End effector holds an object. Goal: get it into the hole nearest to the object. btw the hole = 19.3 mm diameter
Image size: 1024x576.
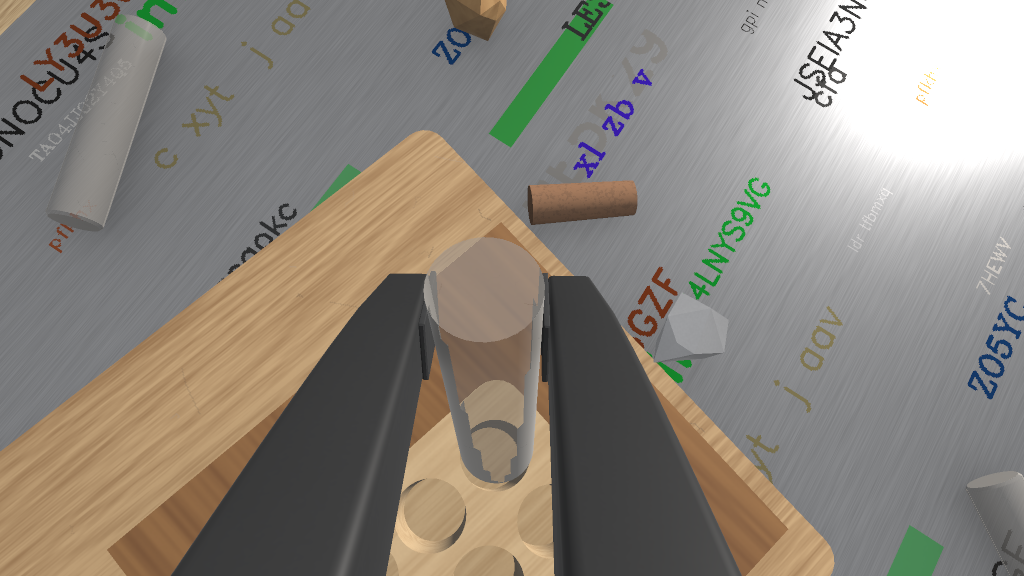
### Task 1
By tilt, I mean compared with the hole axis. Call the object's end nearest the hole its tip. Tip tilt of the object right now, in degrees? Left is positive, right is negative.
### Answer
-4°
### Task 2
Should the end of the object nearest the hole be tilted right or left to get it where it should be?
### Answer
left
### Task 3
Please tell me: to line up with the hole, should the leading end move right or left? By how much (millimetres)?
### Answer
Right, 0.6 mm
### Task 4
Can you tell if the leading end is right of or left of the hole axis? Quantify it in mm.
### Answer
Left, 0.6 mm
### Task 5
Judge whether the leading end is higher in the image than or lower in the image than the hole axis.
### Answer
Higher
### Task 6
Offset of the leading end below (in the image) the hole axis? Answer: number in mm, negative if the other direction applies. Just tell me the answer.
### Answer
-1.4
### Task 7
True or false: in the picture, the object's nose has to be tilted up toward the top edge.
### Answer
True
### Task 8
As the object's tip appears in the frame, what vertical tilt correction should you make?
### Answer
Tip tilted up
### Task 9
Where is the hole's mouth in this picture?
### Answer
[495, 455]
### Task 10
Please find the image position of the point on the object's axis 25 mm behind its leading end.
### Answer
[494, 412]
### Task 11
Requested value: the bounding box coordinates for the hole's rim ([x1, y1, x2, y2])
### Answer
[460, 419, 529, 491]
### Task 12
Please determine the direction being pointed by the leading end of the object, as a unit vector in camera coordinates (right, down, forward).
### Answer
[0.00, 0.50, 0.87]
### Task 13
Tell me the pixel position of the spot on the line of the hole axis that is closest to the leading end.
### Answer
[499, 453]
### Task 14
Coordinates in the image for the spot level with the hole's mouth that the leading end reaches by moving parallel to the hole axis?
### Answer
[492, 450]
